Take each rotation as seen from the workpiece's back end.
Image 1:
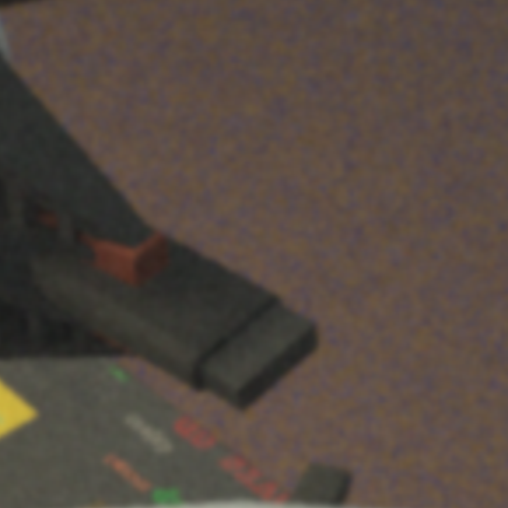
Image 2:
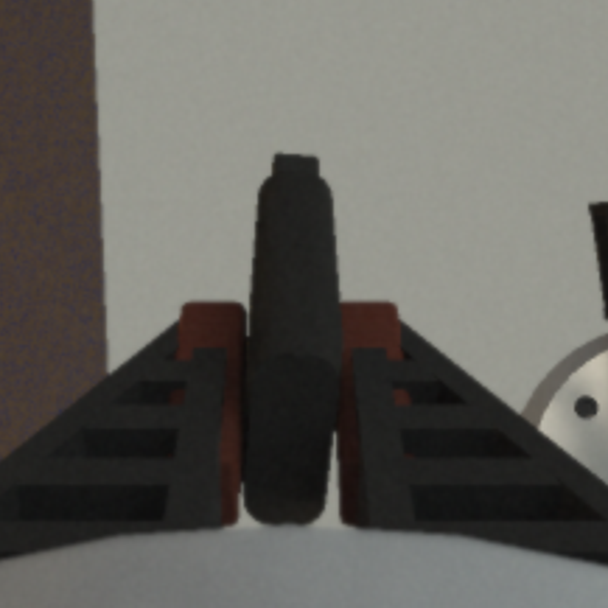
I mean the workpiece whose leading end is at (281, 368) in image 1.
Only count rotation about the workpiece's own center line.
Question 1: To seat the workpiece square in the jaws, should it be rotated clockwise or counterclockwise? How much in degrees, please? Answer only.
Counterclockwise, 5°
